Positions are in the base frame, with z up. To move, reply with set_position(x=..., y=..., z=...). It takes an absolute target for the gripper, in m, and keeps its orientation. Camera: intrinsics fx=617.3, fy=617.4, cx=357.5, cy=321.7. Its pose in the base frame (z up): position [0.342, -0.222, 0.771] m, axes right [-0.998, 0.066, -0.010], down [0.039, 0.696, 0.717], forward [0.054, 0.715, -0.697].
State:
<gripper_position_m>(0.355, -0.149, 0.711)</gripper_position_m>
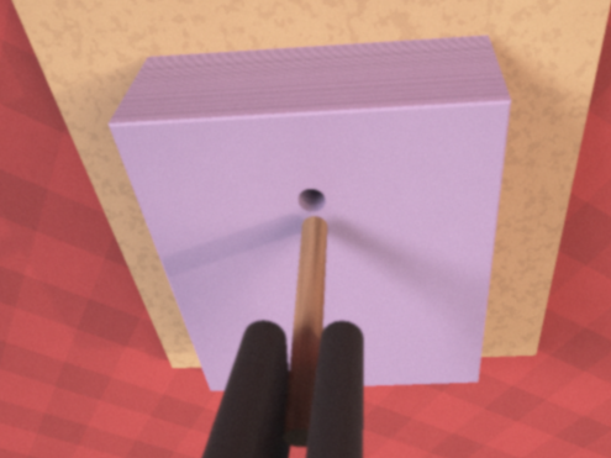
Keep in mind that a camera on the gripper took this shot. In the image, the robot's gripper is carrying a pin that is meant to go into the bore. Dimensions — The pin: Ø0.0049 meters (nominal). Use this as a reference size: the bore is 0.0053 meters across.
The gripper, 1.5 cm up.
set_position(x=0.355, y=-0.149, z=0.726)
